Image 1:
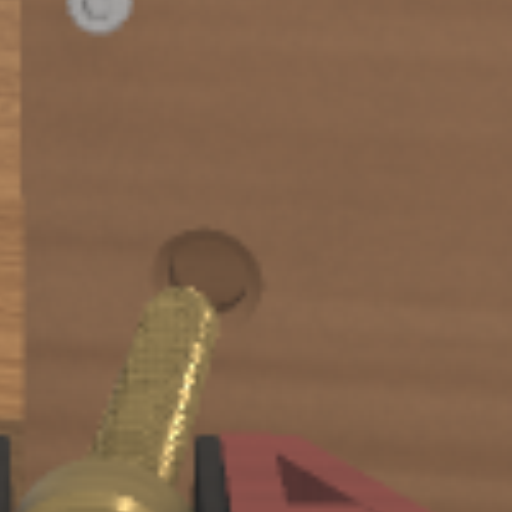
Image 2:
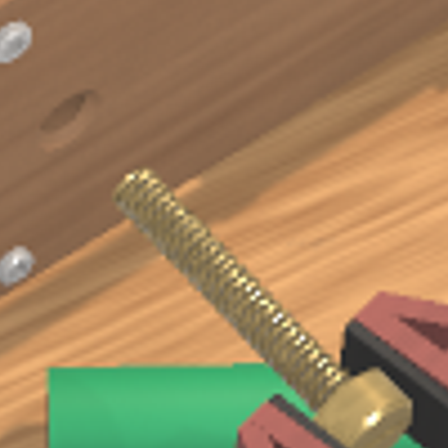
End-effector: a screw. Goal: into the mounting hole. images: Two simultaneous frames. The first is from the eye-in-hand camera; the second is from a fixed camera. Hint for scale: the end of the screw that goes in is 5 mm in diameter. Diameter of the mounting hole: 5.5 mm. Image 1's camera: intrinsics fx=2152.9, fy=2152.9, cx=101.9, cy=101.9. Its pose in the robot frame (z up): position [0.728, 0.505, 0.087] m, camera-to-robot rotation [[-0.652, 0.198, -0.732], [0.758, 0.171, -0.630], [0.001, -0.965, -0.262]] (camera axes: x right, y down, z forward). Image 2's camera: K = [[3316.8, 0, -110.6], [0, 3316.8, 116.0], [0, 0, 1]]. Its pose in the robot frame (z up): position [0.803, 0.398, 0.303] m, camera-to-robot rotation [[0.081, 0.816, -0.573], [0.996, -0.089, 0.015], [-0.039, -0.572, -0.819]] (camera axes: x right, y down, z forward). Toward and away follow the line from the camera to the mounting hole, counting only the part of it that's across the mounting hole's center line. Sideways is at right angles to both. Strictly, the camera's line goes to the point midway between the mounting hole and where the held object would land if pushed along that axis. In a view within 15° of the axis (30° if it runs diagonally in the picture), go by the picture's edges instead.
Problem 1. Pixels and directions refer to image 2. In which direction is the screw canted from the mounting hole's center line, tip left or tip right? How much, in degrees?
Left, 2°
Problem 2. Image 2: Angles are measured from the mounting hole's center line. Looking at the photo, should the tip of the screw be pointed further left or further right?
It should be pointed further right.
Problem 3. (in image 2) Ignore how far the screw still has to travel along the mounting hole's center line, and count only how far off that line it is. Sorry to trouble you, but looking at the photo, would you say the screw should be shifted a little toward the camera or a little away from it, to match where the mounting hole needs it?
away
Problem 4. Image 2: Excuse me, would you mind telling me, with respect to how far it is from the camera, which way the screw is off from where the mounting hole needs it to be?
Too near the camera
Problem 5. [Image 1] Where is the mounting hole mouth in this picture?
(206, 282)
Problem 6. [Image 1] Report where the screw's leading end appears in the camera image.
(180, 322)
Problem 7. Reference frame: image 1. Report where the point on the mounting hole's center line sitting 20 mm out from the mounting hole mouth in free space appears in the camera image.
(158, 397)
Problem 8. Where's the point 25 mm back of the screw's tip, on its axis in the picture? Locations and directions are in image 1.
(124, 493)
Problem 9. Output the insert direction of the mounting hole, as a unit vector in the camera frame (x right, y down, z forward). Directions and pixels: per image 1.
[0.18, -0.26, 0.95]
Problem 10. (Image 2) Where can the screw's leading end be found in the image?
(131, 185)
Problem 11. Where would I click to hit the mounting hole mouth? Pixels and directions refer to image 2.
(69, 119)
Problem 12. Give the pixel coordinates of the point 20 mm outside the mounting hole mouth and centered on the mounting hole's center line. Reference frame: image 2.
(195, 259)
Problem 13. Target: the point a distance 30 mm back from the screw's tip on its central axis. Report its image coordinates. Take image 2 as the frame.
(338, 400)
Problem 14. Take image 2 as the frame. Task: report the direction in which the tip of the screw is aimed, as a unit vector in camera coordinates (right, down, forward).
[-0.60, -0.65, 0.48]
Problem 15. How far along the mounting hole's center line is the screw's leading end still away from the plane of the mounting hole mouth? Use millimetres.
10.2 mm
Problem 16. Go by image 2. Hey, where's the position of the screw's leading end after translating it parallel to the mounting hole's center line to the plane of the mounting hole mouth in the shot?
(67, 115)
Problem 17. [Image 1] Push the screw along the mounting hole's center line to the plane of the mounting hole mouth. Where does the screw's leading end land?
(203, 268)
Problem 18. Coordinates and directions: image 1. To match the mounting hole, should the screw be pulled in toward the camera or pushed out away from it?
Pushed out
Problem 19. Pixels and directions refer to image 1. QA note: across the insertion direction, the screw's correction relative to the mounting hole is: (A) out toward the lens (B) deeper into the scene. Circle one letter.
B
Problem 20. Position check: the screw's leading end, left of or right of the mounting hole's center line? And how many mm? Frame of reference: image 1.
Left, 0.5 mm
